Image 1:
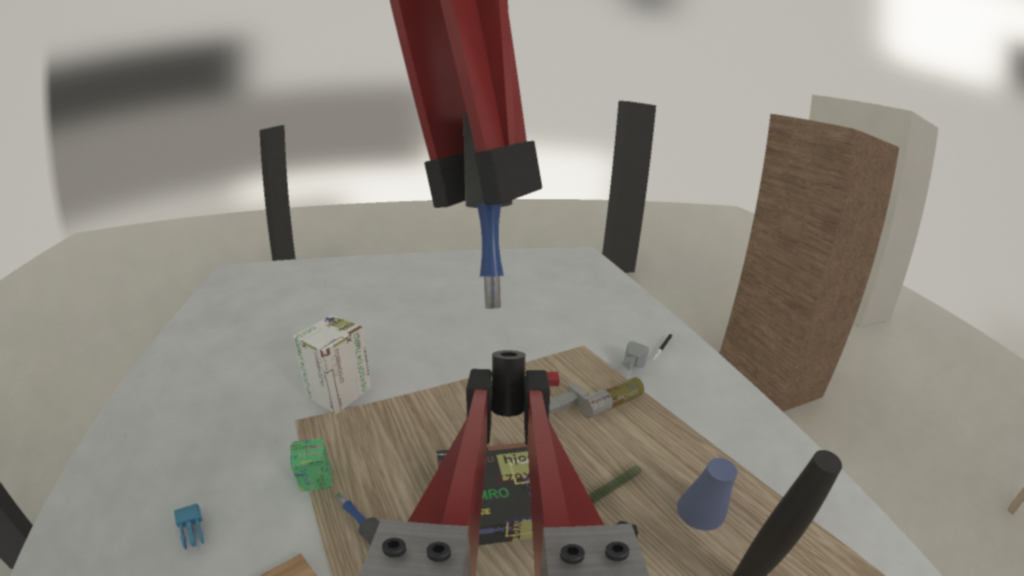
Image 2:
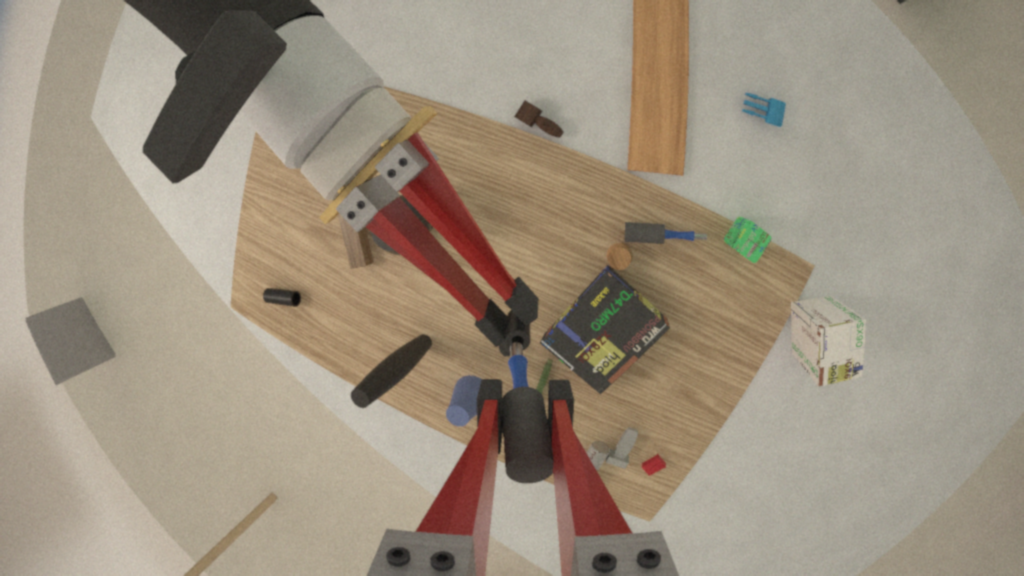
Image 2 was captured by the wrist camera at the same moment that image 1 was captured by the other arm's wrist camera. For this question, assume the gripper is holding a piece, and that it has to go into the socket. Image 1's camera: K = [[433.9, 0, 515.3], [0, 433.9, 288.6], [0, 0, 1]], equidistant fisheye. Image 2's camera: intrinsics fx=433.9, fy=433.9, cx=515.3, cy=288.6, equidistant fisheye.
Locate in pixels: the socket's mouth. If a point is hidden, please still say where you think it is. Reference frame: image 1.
[508, 354]
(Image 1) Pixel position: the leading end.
[493, 308]
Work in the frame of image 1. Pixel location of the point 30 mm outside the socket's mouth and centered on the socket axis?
[510, 278]
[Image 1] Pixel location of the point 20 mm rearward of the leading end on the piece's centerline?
[490, 253]
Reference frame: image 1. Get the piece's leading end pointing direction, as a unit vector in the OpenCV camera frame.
[0.04, 1.00, 0.05]
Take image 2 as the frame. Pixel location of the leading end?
[516, 347]
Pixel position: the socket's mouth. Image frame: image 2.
[517, 341]
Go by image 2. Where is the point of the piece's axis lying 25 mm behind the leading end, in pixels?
[520, 381]
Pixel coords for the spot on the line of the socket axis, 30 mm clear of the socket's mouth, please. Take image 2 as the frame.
[516, 377]
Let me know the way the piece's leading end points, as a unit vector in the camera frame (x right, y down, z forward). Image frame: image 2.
[-0.07, -0.48, 0.87]
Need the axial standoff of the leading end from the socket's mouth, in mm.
19.6
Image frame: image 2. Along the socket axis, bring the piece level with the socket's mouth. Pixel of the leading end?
[516, 325]
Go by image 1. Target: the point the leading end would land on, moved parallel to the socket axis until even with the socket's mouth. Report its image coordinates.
[492, 359]
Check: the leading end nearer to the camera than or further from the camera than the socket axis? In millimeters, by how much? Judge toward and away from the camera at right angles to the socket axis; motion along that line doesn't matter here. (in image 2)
9.9 mm nearer
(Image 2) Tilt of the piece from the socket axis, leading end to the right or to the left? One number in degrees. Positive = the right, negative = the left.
-5
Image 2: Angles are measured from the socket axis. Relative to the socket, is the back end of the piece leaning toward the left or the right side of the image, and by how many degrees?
Toward the right side, 5 degrees
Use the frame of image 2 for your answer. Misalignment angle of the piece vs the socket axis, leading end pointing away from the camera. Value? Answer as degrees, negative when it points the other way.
-1
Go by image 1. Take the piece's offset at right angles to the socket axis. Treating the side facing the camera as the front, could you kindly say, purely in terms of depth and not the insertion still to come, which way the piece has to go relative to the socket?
Toward the back
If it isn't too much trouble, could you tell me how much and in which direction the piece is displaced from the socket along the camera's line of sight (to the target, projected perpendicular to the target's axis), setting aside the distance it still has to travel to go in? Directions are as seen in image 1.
7.7 mm toward the camera
